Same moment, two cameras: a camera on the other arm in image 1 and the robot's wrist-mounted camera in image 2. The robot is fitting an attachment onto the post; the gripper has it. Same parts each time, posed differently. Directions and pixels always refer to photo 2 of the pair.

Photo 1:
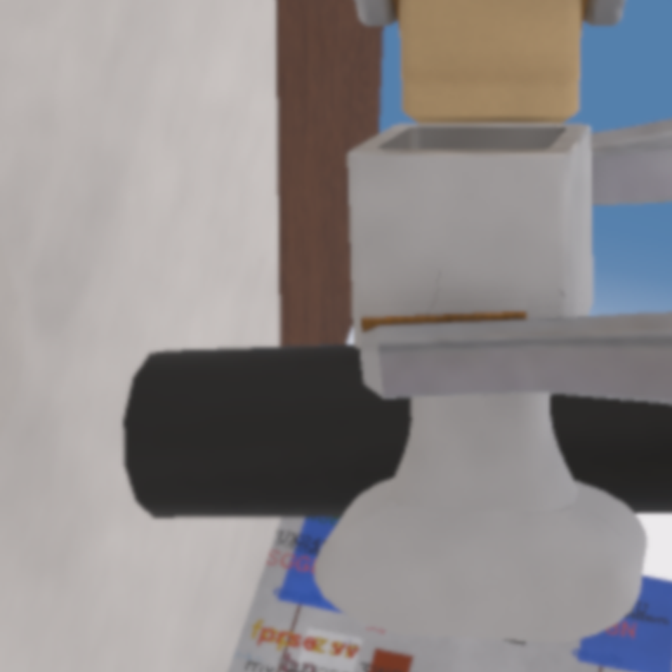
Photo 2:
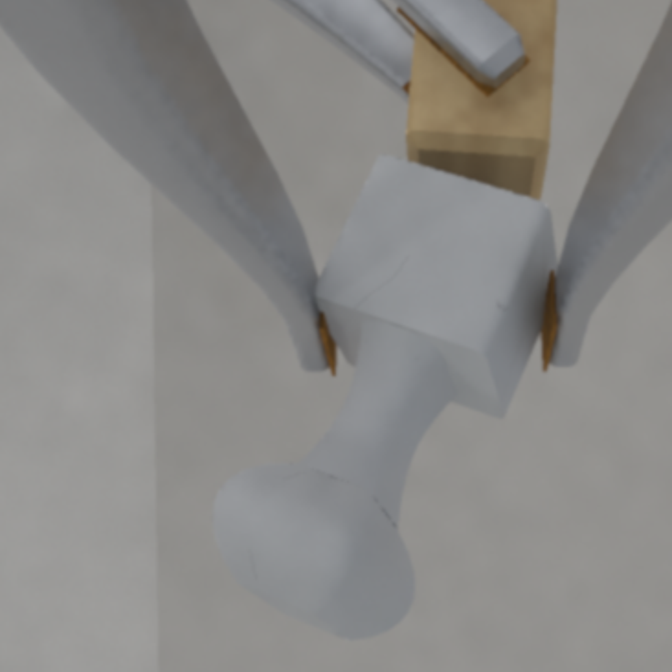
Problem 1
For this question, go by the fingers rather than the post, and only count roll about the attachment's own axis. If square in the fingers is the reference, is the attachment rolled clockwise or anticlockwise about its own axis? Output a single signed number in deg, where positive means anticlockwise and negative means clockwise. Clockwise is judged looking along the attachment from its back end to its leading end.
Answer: 9

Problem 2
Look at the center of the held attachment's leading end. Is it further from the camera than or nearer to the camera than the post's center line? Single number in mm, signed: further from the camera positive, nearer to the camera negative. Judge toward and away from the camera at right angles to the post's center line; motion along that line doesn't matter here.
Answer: 2

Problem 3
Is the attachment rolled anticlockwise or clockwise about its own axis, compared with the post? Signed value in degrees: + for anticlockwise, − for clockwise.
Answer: 9
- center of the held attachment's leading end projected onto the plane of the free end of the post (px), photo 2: (476, 185)
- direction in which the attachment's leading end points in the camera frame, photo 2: [0.38, -0.89, 0.27]

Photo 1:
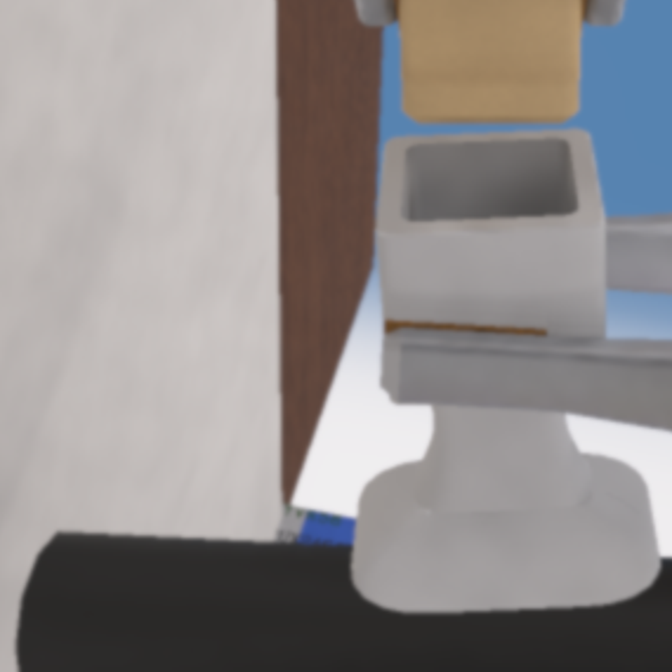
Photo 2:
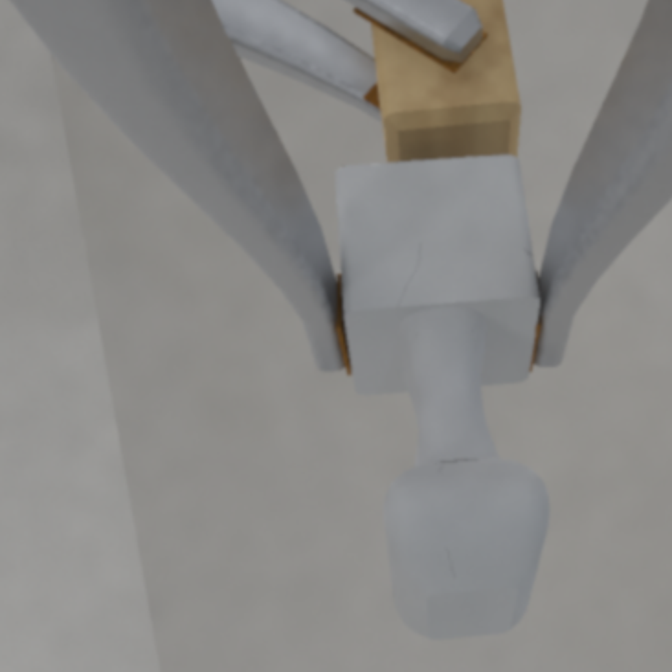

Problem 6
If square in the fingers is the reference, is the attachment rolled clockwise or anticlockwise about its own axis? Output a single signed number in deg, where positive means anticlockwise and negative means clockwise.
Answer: -1

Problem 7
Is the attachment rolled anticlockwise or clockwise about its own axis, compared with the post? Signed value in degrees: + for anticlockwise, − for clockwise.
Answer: -1
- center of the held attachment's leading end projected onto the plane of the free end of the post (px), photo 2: (421, 161)
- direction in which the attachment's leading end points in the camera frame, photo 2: [-0.11, -0.91, 0.40]

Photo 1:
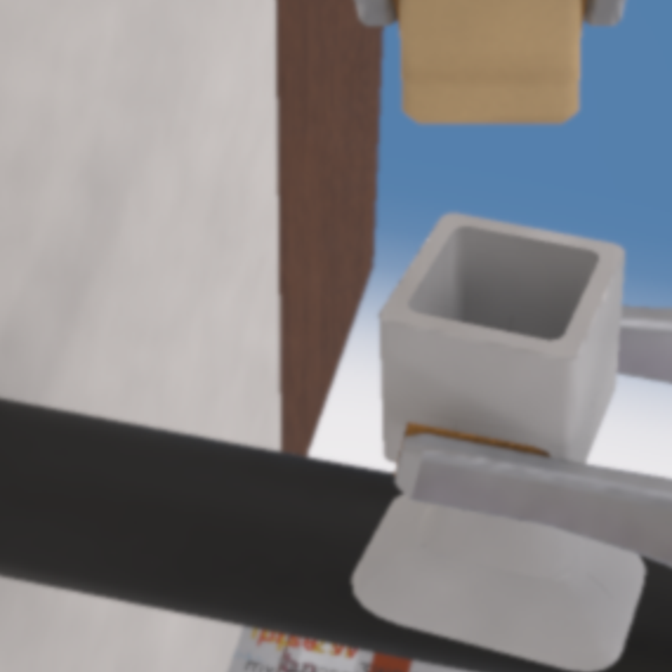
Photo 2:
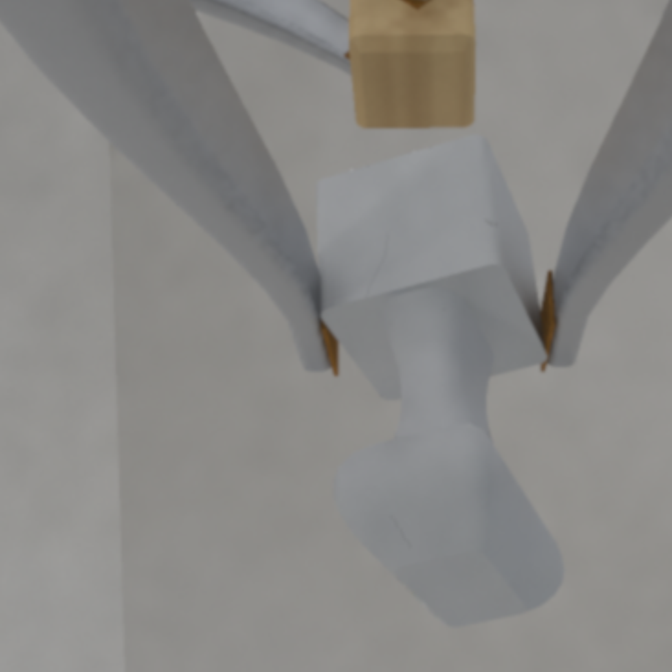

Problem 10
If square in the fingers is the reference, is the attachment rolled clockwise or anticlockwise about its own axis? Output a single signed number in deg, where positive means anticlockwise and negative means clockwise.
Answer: 18

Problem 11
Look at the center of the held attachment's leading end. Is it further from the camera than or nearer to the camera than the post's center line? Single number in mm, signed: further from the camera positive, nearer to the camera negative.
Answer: -2

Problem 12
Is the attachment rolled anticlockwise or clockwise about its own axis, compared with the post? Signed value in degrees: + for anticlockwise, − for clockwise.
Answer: 18
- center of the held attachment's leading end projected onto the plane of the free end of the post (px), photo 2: (424, 82)
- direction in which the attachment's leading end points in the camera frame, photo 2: [-0.10, -0.86, 0.50]

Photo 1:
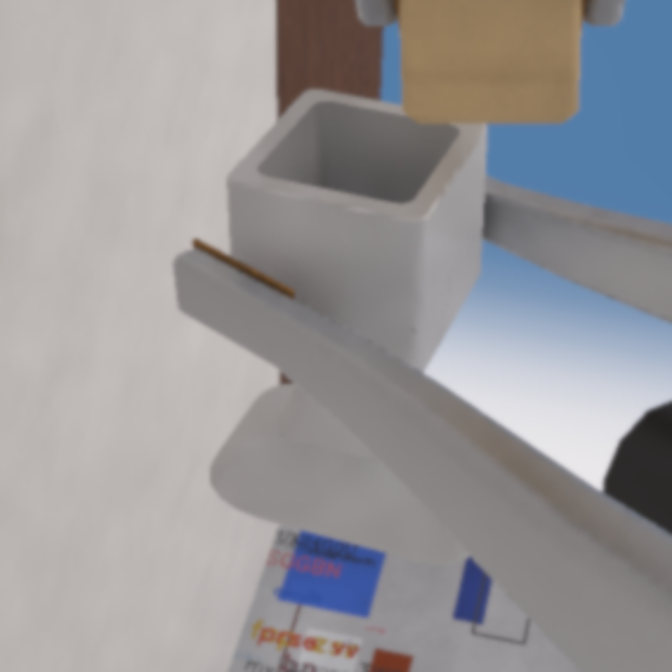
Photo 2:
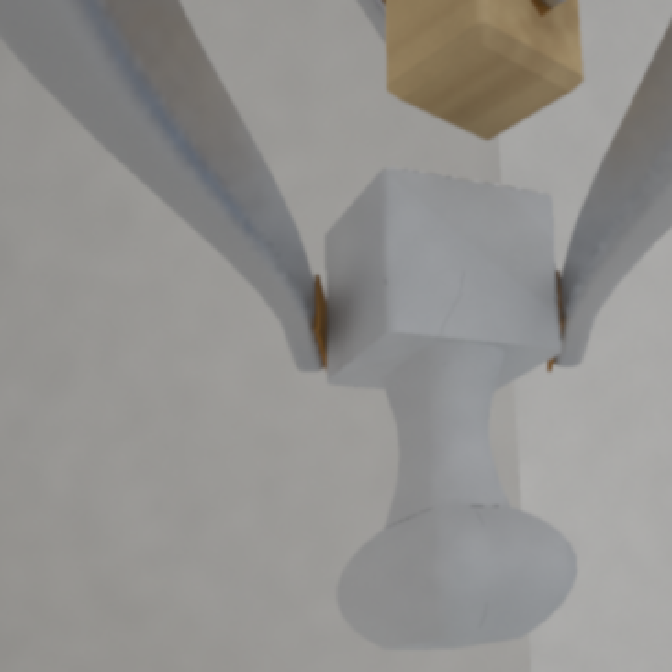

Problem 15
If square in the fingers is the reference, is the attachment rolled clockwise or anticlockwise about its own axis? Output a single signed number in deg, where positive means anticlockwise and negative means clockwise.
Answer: -24

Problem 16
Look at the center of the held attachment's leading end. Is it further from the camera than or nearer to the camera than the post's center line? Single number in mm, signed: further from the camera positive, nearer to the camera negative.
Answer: 14

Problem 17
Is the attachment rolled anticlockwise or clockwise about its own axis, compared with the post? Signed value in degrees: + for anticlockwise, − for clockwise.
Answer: 18
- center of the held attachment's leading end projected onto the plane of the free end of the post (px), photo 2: (434, 154)
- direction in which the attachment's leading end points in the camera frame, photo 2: [-0.04, -0.97, 0.24]

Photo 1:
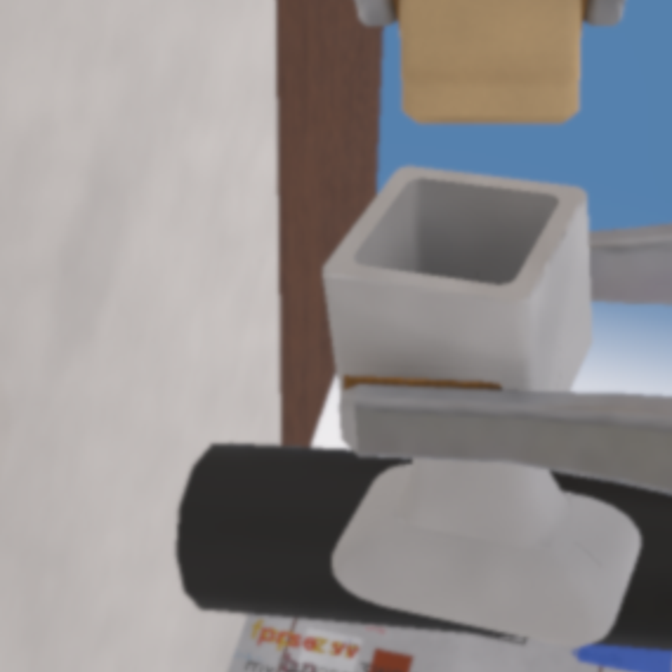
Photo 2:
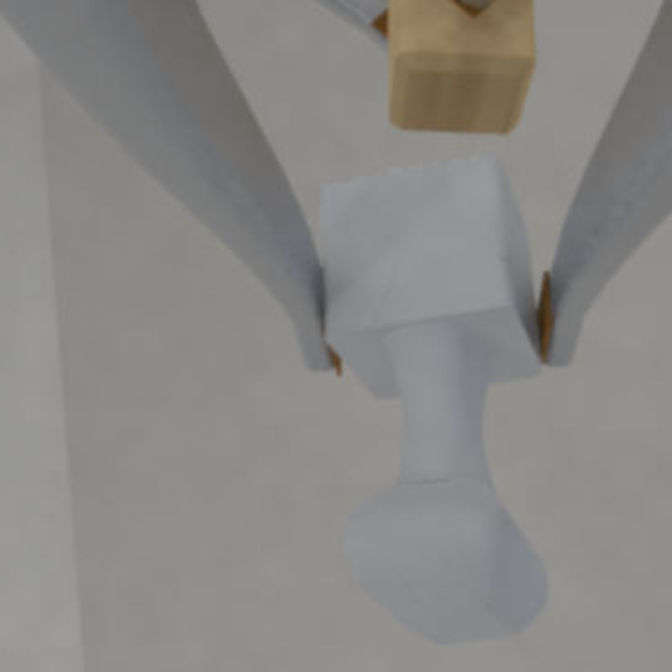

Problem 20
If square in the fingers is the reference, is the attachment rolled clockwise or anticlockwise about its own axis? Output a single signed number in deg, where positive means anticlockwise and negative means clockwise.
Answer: 13

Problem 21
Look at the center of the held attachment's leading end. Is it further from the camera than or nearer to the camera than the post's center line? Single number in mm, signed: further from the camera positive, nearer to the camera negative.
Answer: 3

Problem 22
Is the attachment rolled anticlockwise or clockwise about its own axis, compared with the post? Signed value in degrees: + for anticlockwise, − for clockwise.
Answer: 19
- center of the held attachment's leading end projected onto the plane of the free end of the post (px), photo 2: (427, 116)
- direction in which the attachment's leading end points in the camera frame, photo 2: [-0.08, -0.94, 0.34]

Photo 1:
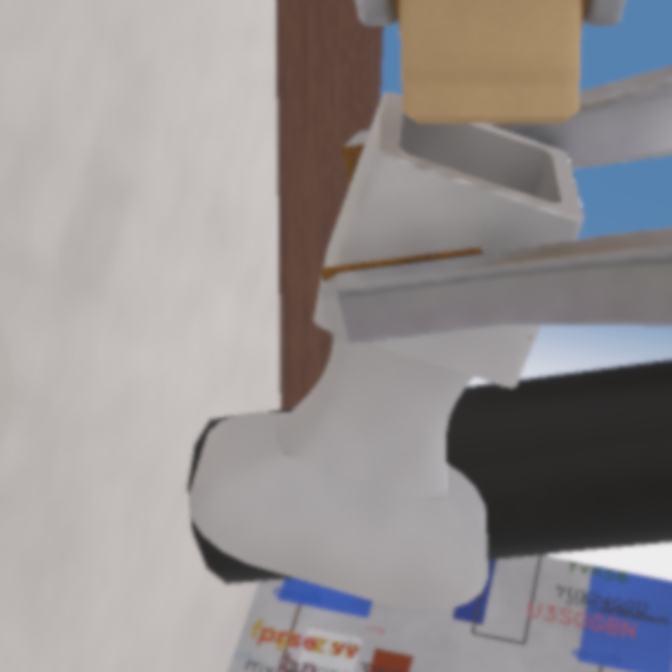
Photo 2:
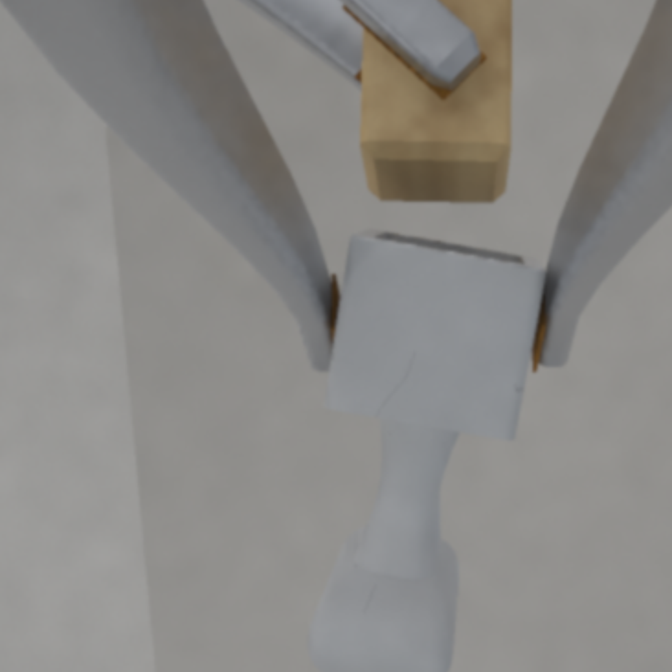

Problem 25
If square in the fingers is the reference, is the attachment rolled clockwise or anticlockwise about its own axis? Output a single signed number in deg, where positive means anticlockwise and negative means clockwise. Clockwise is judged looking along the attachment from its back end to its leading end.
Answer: 3

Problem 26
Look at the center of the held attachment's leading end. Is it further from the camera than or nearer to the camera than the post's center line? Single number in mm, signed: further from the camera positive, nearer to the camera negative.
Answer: 1

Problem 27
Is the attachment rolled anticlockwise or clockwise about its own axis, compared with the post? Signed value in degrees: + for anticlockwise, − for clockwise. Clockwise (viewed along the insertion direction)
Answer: 0
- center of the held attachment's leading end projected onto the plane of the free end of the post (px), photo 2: (452, 185)
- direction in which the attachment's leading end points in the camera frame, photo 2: [0.17, -0.97, -0.19]
